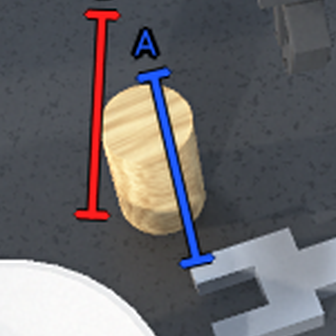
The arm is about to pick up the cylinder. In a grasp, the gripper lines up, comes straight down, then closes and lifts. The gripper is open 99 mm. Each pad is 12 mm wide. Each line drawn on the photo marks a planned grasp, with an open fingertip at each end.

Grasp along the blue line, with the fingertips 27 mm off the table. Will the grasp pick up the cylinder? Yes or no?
Yes
